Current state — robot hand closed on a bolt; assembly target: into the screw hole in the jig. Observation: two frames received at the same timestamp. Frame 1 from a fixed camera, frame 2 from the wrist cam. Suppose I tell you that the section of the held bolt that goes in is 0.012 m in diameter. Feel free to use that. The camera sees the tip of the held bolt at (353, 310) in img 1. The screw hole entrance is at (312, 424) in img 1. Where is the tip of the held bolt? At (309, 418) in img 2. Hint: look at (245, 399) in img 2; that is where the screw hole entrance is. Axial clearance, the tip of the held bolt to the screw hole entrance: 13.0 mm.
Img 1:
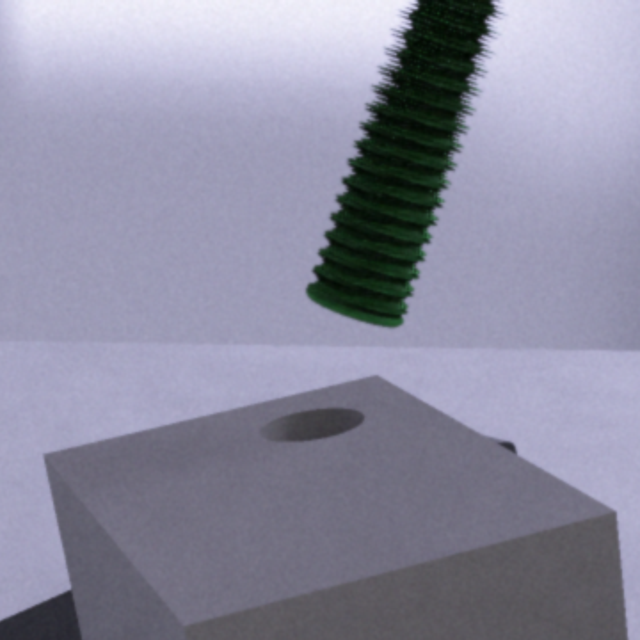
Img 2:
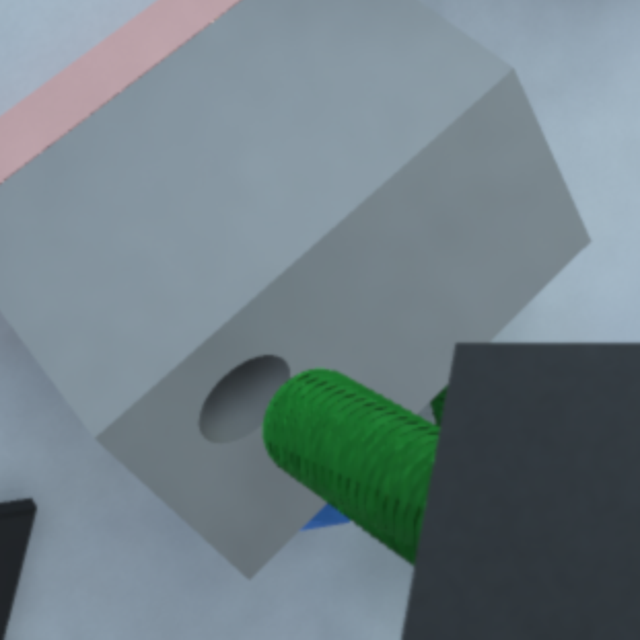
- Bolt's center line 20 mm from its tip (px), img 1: (411, 135)
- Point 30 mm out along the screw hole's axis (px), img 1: (271, 163)
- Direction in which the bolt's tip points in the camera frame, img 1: [-0.31, 0.89, 0.34]
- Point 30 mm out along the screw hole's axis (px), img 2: (386, 560)
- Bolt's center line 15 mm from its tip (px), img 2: (366, 455)
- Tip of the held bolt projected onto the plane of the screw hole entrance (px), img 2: (251, 354)
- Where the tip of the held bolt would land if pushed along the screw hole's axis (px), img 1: (369, 420)

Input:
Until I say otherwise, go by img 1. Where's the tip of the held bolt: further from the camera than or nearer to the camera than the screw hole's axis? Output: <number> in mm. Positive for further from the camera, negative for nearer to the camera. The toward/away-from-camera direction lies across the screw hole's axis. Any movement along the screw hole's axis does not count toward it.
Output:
-1.8

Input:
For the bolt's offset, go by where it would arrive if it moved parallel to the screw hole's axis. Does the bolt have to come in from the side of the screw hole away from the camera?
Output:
No

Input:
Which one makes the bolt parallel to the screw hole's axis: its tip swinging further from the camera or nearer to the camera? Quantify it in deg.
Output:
2° further

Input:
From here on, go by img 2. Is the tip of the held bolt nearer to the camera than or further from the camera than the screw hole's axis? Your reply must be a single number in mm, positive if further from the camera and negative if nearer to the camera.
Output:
-5.7

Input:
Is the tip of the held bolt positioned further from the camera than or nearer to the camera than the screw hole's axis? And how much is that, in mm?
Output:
5.7 mm nearer
